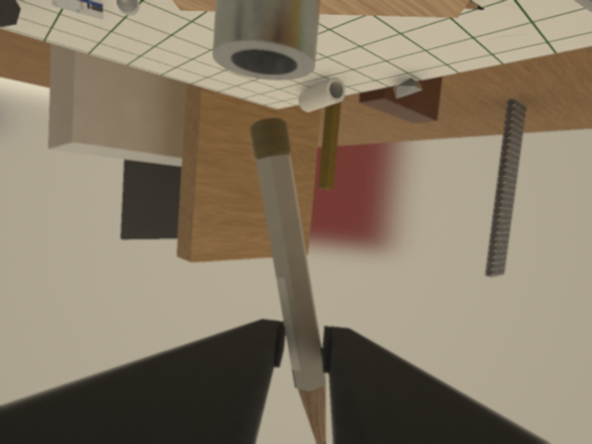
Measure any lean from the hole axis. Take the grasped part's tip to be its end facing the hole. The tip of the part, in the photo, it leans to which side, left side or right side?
left
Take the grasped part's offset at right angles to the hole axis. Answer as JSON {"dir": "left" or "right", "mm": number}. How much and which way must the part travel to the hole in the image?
{"dir": "left", "mm": 2.0}
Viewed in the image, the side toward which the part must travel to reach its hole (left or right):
Left
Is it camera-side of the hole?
No.
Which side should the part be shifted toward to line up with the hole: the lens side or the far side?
the lens side
